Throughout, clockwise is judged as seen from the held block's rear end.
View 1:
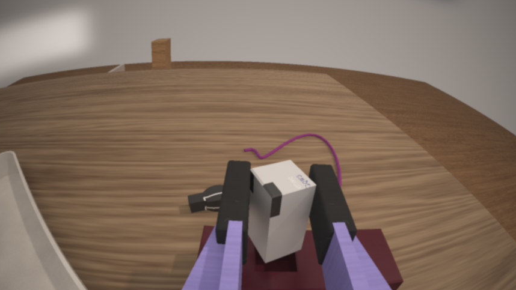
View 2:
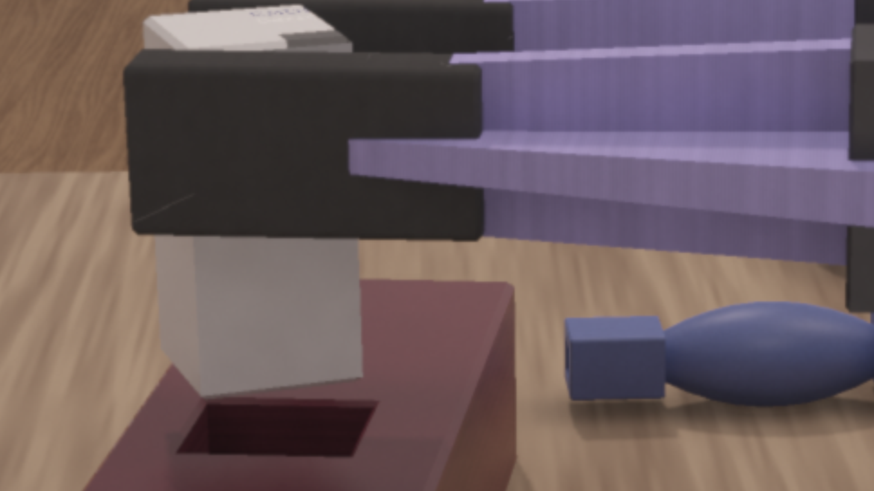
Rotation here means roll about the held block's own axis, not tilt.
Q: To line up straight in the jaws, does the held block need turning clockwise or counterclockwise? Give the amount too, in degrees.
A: clockwise, 25°
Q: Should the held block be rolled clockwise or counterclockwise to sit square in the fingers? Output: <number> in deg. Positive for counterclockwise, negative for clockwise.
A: -25
